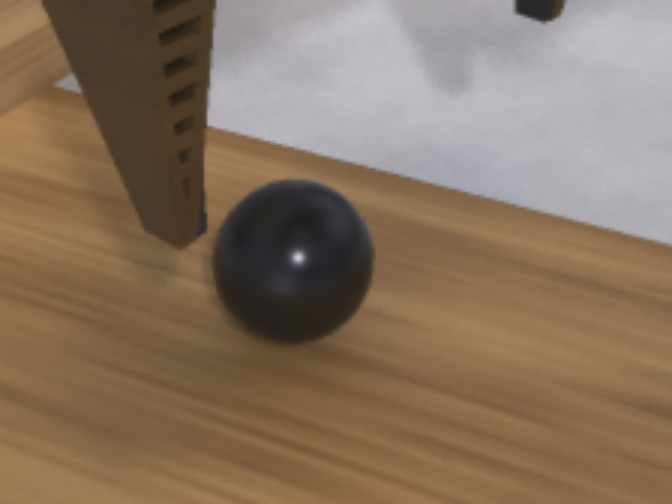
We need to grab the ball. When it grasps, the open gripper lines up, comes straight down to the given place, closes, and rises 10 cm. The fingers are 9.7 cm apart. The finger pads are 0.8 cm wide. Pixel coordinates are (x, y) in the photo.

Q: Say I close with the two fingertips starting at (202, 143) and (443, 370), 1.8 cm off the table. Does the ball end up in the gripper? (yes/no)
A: yes
